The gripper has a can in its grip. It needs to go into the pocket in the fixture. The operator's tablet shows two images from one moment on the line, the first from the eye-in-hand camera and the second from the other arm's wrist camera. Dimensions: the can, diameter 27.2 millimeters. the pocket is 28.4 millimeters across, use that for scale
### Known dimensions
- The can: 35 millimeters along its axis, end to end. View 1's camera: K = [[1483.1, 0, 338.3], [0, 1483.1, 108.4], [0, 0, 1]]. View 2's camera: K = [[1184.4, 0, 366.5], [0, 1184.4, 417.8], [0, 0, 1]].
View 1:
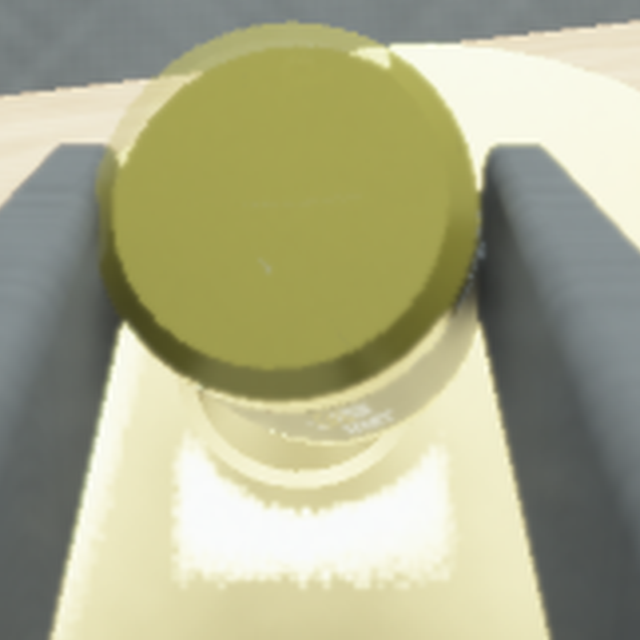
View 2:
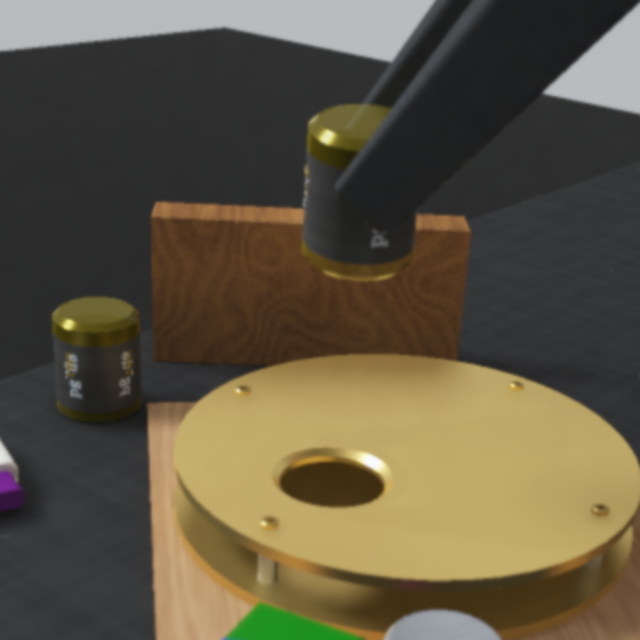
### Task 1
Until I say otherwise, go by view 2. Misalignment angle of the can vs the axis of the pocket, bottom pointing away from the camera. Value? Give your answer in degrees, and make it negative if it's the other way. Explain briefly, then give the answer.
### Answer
If it were straight, the can would be seen about 71° from end-on
It's seen about 64° from end-on
Its top leans 71 - 64 = 7° closer to the camera, so its bottom points farther from the camera
=> +7
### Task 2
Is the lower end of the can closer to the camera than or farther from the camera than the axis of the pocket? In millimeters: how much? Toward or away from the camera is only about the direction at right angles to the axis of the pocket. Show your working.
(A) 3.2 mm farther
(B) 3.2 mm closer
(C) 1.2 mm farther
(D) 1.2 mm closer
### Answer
Bottom at x=357, y=259, pocket at x=332, y=476
Gap along the axis ≈ 59.9 mm
Pushed straight in, it lands at x=343, y=471
Its miss has a component of 5.8 px farther from the camera
Scale that way ≈ 1.83 px/mm
Offset = 5.8 / 1.83 = 3.2 mm
=> A
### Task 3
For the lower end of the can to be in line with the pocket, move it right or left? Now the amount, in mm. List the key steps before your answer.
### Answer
Bottom at x=357, y=259, pocket at x=332, y=476
Gap along the axis ≈ 59.9 mm
Pushed straight in, it lands at x=343, y=471
Its miss has a component of 10.1 px right
Scale that way ≈ 3.74 px/mm
Offset = 10.1 / 3.74 = 2.7 mm
=> 2.7 mm left
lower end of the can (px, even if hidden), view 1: x=334, y=293
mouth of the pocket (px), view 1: x=301, y=358
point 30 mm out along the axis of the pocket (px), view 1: x=301, y=318
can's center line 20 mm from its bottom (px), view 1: x=306, y=245
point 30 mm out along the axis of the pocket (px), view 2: x=338, y=373
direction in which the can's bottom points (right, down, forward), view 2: [-0.07, 0.83, 0.56]
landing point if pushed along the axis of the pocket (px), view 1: x=324, y=380
